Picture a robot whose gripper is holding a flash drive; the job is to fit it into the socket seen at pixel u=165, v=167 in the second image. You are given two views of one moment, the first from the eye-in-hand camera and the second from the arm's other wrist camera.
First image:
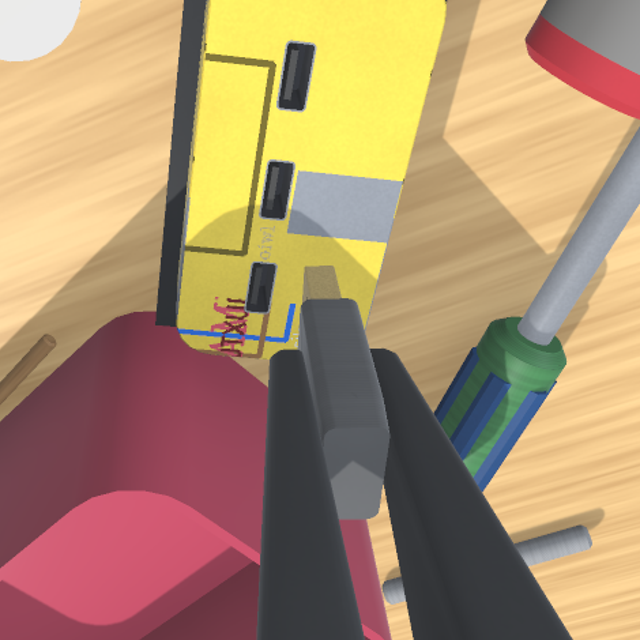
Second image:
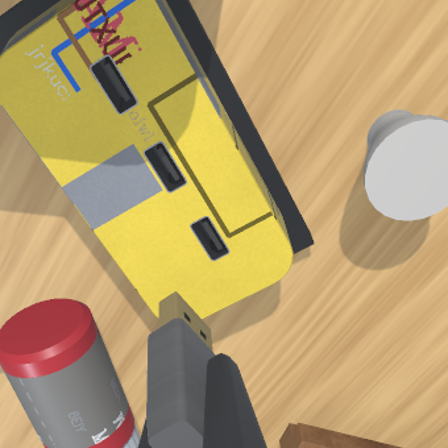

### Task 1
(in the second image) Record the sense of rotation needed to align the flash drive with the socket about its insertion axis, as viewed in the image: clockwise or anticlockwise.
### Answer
clockwise
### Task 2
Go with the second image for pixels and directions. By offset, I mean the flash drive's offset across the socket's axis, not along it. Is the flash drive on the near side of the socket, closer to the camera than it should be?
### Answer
No
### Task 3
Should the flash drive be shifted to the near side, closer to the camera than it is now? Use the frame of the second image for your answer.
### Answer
Yes
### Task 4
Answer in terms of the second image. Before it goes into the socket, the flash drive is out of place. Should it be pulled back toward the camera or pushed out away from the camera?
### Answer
Pulled back
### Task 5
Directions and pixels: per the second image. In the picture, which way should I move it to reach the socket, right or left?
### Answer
left
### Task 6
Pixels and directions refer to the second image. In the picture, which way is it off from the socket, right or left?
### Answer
right
